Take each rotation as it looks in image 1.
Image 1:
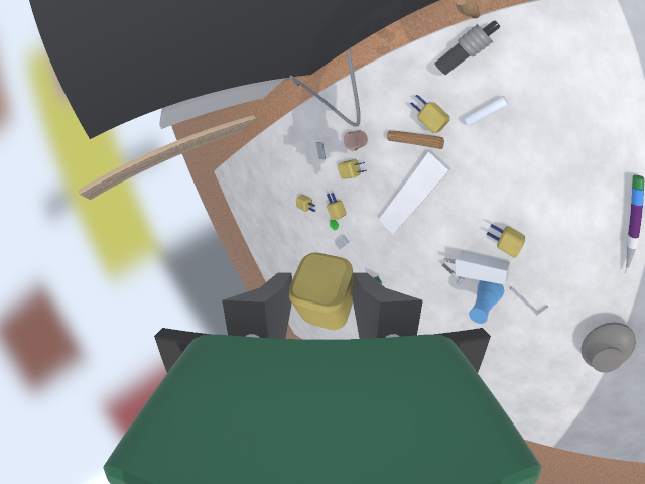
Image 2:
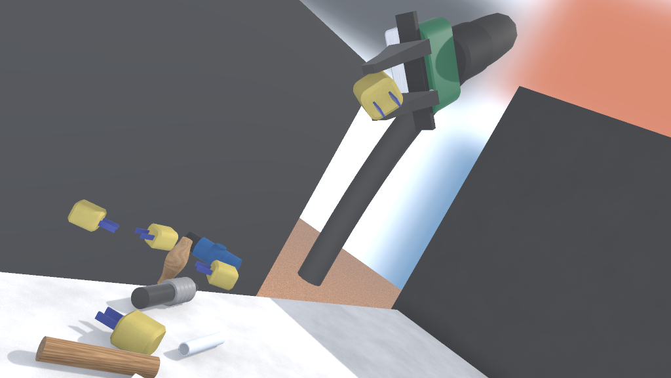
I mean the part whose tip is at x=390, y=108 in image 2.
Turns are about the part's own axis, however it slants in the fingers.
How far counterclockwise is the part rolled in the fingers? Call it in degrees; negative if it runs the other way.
-19.4

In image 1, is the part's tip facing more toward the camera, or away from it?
away

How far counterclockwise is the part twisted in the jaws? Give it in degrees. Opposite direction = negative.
-19.4
